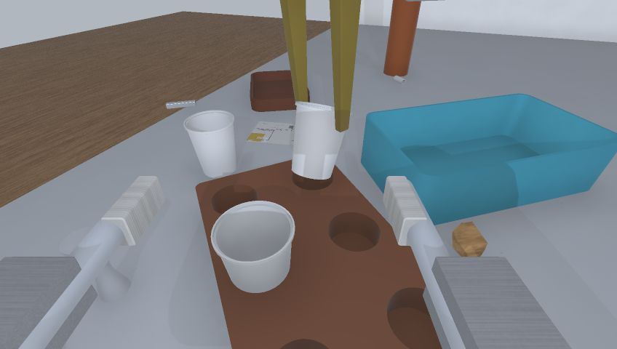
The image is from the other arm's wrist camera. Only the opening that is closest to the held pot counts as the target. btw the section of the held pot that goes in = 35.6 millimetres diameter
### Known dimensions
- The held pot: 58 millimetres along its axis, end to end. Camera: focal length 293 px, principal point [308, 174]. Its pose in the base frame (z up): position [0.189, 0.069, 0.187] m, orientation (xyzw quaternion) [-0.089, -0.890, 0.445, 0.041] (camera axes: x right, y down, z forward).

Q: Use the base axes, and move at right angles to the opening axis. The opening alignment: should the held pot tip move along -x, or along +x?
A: -x
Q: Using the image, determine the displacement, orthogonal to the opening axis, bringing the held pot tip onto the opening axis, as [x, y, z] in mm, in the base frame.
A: [-1.6, -1.7, 0.0]
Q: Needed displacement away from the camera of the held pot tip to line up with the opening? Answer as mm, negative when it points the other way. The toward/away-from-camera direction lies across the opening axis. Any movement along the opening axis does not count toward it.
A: 2.0
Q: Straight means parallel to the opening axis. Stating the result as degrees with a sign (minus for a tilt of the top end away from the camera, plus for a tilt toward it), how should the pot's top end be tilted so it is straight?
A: +18.9°
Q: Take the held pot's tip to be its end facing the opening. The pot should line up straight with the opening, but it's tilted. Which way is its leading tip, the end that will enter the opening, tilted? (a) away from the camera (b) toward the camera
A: b
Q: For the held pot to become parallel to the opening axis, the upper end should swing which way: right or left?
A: left
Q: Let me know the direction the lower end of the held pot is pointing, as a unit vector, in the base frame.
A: [0.24, 0.27, -0.93]
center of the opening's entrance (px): [312, 176]
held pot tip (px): [311, 172]
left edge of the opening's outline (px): [291, 176]
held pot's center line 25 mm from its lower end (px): [316, 145]
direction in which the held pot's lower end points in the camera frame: [-0.18, 0.94, 0.31]
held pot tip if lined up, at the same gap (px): [312, 170]
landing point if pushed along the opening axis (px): [311, 178]
